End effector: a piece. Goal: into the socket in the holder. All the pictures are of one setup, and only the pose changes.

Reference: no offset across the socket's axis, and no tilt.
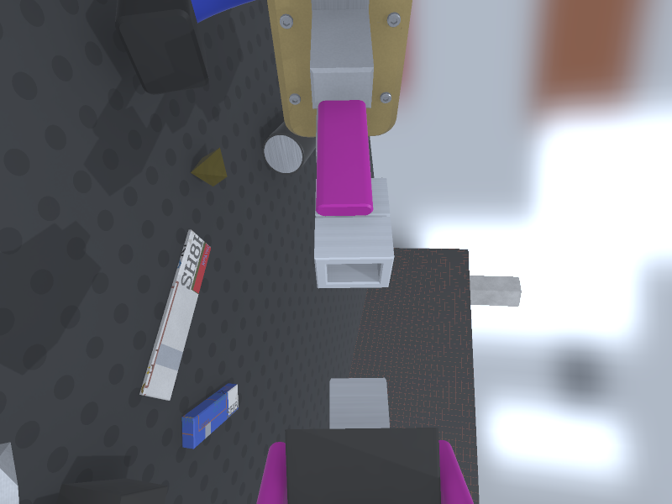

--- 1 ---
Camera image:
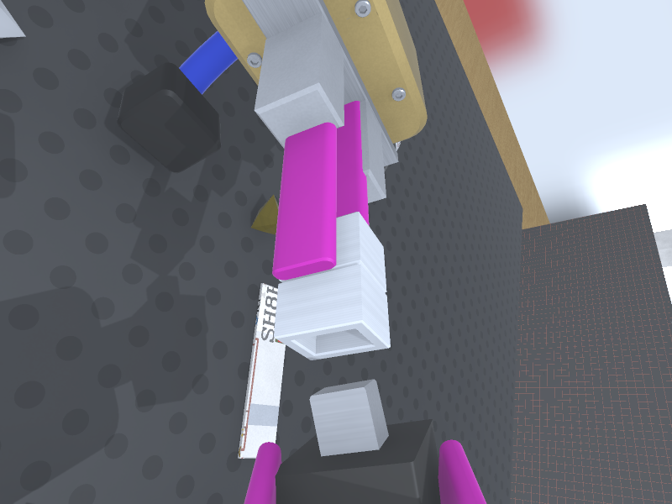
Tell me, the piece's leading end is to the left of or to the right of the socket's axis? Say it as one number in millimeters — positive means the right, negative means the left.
2.1
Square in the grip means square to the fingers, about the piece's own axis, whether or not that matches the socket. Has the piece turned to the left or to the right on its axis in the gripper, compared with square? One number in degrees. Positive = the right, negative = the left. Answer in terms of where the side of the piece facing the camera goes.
-20
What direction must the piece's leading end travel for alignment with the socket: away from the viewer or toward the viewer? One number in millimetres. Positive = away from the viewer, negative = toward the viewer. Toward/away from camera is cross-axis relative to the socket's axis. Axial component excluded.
-4.7
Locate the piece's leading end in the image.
x=343, y=387
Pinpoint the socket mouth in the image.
x=333, y=343
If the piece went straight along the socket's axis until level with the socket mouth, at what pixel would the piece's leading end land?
x=342, y=350

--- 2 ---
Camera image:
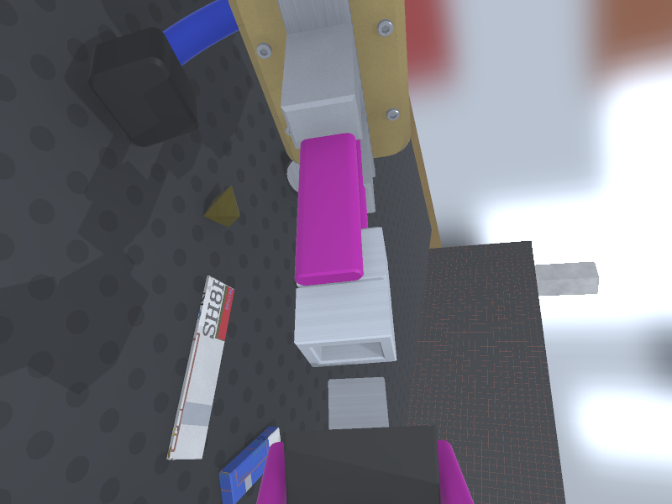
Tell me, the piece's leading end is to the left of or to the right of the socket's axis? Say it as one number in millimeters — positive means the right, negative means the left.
1.6
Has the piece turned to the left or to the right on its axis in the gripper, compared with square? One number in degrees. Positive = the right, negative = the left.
-2
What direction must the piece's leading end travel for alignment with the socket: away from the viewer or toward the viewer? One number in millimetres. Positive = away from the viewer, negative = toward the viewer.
-8.9
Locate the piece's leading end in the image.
x=356, y=383
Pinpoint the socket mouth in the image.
x=348, y=353
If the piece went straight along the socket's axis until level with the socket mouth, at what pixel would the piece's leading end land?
x=355, y=365

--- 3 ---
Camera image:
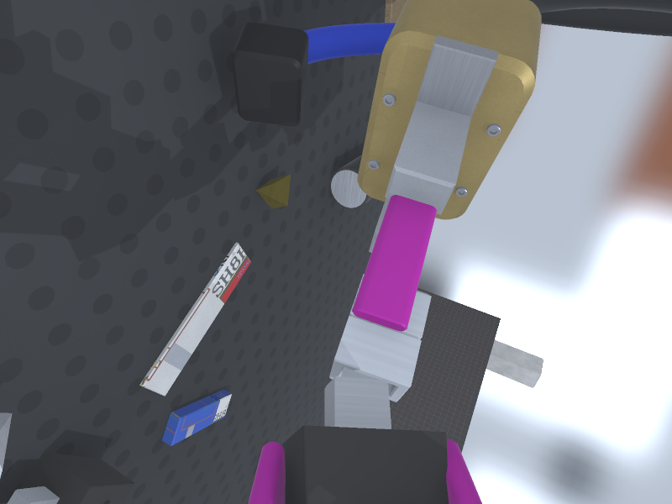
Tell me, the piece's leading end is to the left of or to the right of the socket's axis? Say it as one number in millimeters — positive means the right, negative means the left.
-2.7
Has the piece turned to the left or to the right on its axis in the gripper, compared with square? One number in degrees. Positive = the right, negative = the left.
17
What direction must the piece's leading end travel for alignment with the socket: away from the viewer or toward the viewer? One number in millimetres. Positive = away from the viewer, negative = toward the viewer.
15.5
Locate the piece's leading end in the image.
x=355, y=383
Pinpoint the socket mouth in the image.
x=367, y=382
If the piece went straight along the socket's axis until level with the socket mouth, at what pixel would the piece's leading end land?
x=362, y=360

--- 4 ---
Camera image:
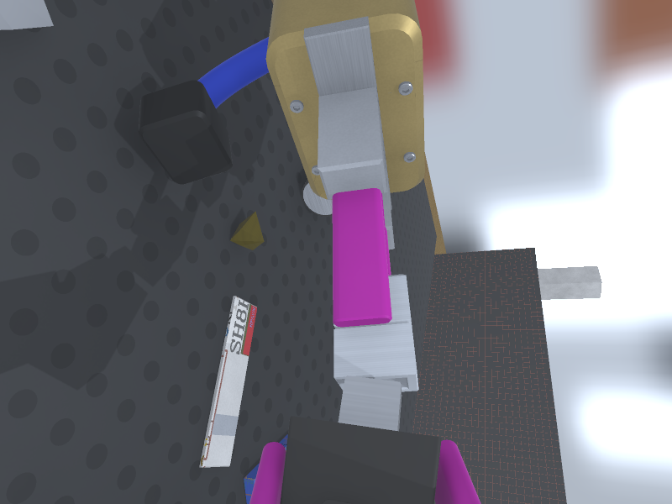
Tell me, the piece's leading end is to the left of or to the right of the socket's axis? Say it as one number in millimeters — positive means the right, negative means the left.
-1.0
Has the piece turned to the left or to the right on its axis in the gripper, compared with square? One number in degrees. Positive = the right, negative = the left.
-8
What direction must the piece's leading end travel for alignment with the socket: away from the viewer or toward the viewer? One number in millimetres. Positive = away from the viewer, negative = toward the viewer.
12.0
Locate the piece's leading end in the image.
x=374, y=384
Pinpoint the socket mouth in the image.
x=378, y=385
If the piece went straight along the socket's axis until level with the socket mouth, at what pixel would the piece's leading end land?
x=373, y=372

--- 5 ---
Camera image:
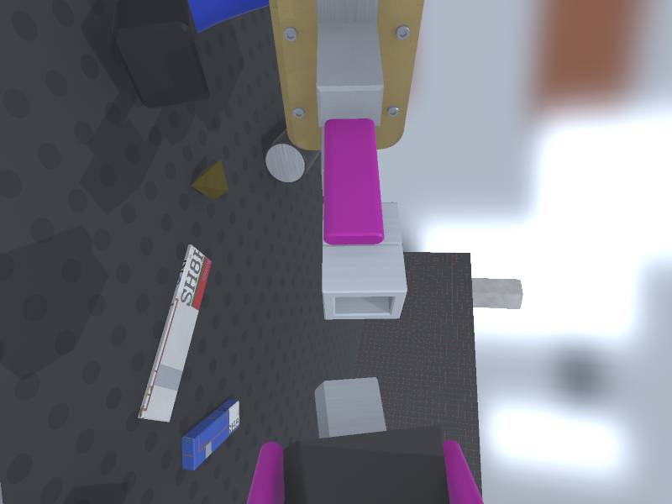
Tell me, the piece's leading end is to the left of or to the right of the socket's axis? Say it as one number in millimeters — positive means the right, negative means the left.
-5.1
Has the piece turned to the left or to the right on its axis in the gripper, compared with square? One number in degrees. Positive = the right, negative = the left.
17
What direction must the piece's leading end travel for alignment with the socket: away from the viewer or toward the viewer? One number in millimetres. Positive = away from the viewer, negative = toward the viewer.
0.3
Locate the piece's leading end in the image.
x=345, y=383
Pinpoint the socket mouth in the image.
x=363, y=306
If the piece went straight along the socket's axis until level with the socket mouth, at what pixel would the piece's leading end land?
x=343, y=306

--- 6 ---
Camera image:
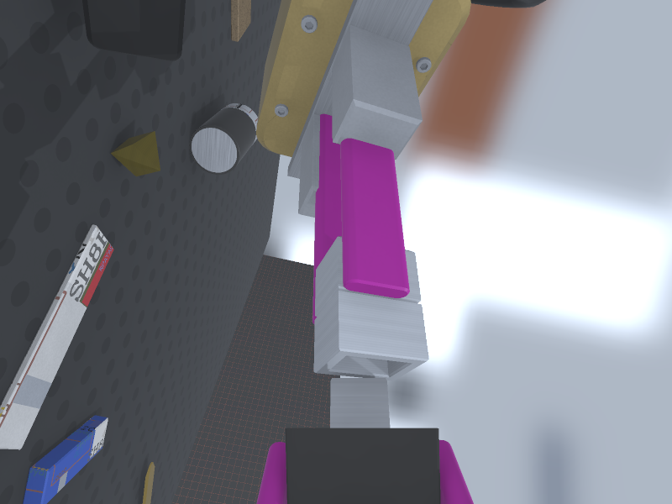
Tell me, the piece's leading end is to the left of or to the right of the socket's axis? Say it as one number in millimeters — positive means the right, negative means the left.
-2.8
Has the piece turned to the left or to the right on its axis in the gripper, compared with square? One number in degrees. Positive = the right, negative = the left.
0
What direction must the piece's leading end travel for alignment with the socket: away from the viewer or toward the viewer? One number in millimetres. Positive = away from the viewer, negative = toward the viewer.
-7.9
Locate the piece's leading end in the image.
x=358, y=383
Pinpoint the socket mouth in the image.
x=369, y=367
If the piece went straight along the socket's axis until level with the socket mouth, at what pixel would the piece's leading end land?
x=357, y=377

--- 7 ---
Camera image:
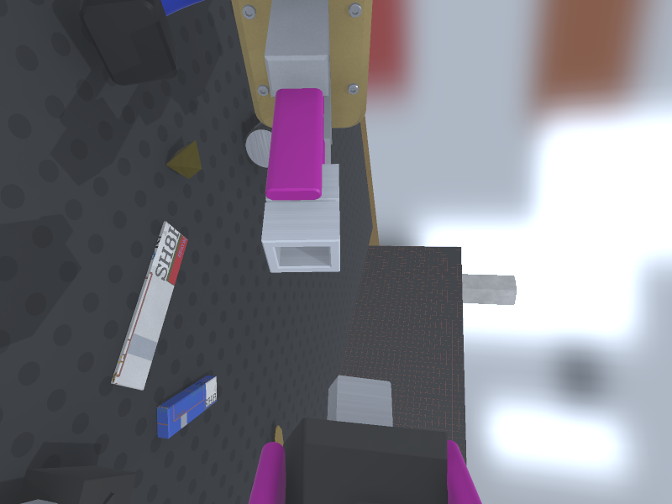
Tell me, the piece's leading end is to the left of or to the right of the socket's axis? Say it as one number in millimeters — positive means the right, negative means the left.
14.6
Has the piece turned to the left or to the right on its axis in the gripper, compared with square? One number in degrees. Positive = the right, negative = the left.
15
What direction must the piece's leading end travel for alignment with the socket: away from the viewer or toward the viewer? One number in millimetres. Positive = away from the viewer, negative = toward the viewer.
-1.7
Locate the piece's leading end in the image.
x=359, y=383
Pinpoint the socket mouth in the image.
x=303, y=257
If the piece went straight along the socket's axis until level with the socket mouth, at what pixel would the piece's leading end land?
x=354, y=261
